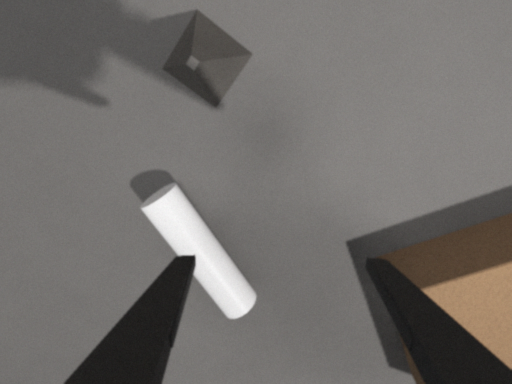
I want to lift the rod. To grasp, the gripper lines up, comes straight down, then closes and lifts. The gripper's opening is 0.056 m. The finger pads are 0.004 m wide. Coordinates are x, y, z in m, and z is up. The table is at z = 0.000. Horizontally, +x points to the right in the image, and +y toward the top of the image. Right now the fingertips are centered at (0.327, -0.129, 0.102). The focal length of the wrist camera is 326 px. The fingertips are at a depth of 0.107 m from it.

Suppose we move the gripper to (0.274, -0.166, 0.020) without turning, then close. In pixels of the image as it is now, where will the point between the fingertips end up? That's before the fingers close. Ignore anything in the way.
(180, 235)

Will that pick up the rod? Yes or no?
No

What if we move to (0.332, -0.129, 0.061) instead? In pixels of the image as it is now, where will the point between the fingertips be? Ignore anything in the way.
(285, 208)

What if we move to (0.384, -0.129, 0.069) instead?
(409, 215)

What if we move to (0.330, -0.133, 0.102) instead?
(289, 270)

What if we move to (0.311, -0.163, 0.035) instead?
(240, 242)
